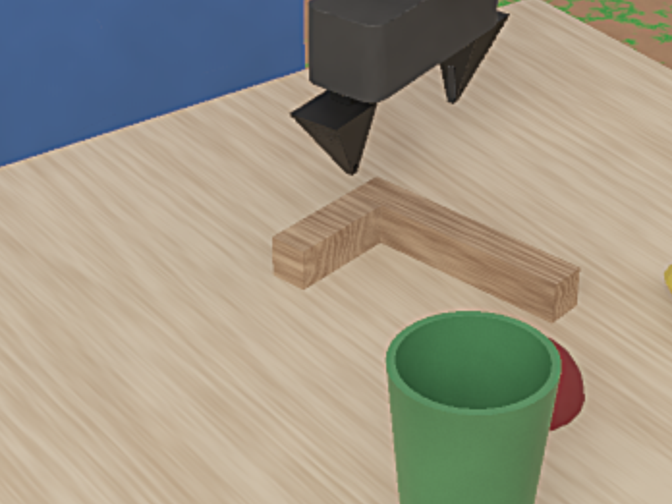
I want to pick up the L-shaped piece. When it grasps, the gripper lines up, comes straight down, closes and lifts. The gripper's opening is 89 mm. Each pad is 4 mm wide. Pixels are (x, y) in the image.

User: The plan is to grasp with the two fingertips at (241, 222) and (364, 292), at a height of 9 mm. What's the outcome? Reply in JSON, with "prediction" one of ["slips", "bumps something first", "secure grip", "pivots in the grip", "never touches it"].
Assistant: {"prediction": "secure grip"}
